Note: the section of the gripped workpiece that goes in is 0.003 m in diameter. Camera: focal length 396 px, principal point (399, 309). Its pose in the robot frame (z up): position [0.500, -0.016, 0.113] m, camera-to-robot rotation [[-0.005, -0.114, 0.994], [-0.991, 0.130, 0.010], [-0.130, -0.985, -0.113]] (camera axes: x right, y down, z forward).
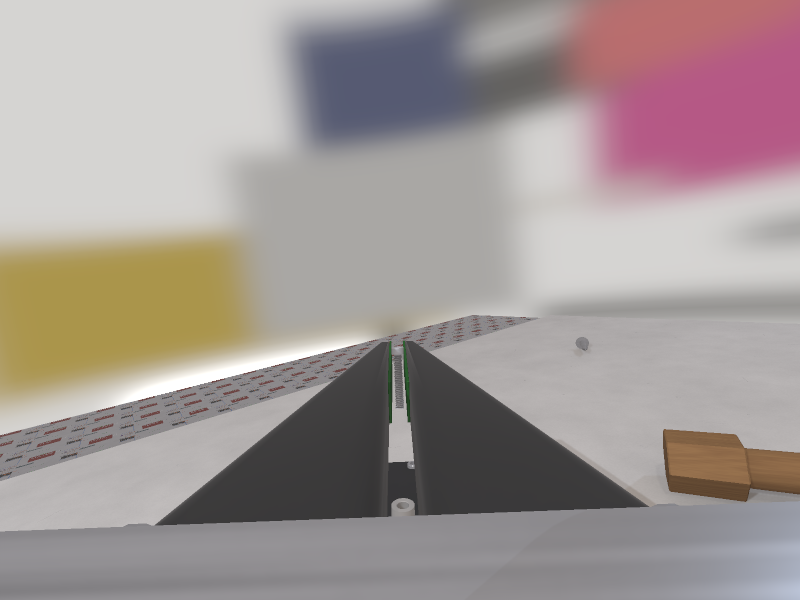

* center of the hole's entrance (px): (402, 504)
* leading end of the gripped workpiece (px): (399, 408)
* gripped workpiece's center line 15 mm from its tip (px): (398, 363)
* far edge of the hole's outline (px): (402, 501)
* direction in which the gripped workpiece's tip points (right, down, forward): [0.04, 1.00, -0.03]
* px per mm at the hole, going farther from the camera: 1.8
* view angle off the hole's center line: 57°
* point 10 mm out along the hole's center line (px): (401, 477)
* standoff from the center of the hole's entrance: 33 mm
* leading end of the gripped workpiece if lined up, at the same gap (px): (399, 411)
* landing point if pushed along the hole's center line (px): (403, 499)
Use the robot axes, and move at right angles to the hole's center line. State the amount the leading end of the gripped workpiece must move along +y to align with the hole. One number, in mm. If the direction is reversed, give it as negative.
0
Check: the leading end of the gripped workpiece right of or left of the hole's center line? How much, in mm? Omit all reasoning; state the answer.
0 mm
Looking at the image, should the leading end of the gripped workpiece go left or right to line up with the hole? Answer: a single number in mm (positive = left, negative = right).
0
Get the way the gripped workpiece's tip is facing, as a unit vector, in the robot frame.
[-0.15, 0.09, -0.99]
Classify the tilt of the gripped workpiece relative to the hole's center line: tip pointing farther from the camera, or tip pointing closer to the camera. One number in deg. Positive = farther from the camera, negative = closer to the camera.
-8
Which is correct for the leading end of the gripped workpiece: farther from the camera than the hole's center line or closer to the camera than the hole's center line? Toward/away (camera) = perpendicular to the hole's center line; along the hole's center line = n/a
farther
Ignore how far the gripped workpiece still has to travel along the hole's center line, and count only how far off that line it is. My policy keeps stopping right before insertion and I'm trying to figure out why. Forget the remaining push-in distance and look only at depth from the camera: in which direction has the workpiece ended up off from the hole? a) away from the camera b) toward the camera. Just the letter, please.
a
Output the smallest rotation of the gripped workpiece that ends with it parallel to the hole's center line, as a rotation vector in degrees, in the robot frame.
[0, -8, -1]
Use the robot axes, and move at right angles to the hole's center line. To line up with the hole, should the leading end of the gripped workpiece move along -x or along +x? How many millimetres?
3 mm -x
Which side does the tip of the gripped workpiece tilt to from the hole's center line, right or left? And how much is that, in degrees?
0°
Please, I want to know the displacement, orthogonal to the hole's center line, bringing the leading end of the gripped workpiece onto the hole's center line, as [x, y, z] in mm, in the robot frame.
[-3.0, 0.2, 0.0]
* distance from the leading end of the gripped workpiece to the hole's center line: 3 mm
